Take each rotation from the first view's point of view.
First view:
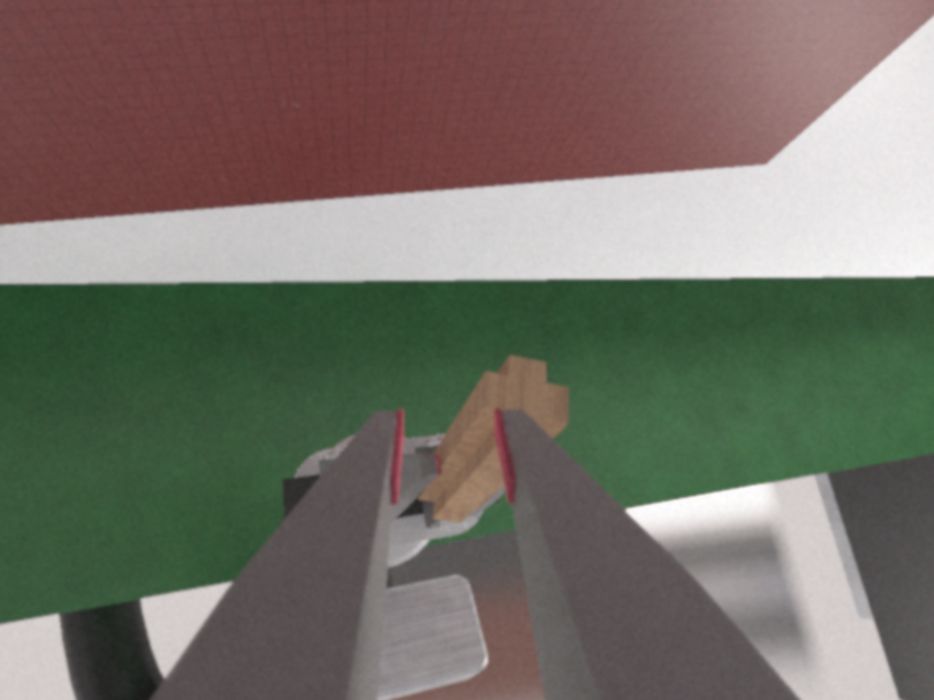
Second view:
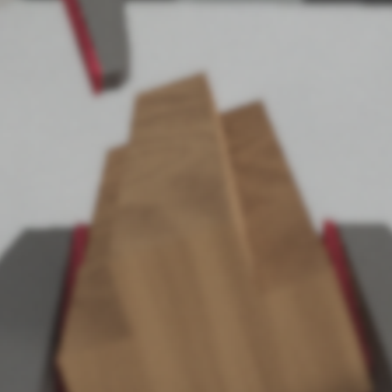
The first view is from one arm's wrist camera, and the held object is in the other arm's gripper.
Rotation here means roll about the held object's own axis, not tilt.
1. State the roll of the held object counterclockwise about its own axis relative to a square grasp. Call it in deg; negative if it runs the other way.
-18
